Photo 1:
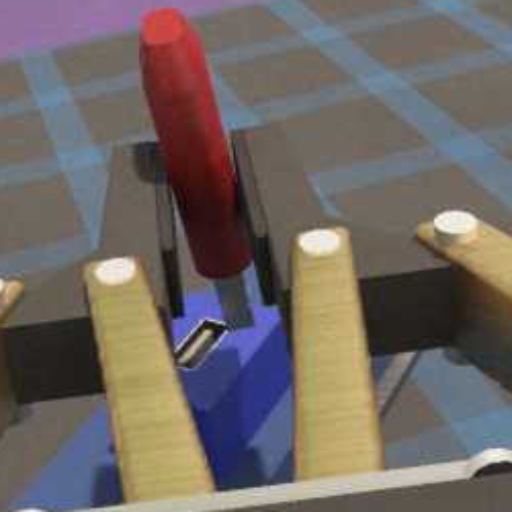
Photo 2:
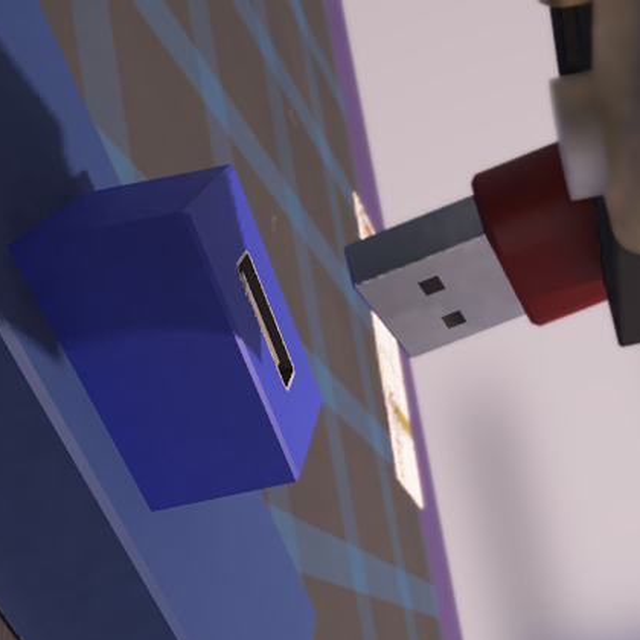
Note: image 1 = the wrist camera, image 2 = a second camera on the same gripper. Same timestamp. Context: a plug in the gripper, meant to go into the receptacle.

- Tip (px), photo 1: [236, 302]
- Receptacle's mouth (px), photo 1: [199, 344]
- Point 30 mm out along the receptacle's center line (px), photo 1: [174, 188]
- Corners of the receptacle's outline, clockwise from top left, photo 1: [204, 319], [229, 326], [192, 370], [167, 362]
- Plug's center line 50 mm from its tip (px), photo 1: [164, 32]
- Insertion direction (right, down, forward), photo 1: [0.16, 0.92, 0.36]
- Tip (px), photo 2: [378, 306]
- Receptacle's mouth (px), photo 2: [266, 321]
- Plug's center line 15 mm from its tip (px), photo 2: [535, 244]
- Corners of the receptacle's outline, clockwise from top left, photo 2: [247, 252], [293, 369], [285, 389], [236, 267]
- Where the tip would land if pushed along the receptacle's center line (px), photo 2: [235, 335]
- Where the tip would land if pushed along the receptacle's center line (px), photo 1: [246, 369]
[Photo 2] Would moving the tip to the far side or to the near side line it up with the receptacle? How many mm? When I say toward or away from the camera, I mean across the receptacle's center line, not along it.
Far side, 10.6 mm
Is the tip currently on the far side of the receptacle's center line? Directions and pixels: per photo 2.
No
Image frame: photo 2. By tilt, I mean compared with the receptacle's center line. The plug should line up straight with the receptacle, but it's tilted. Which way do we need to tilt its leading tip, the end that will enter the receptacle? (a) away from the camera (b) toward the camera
b
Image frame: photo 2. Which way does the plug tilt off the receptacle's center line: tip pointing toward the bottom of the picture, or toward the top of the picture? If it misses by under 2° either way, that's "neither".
Down
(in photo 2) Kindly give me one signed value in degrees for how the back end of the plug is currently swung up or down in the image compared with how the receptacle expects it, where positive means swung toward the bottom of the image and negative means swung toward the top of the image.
-9°
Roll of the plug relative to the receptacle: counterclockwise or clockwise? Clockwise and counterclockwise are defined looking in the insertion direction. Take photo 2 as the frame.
Counterclockwise
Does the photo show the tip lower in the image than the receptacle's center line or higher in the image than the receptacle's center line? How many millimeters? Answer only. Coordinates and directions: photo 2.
Lower, 0.6 mm
